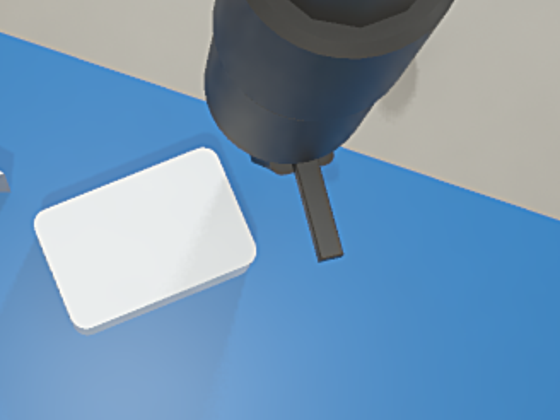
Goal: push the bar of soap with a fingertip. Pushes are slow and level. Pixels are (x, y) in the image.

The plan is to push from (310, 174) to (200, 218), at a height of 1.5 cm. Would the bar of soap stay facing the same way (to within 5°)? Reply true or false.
true
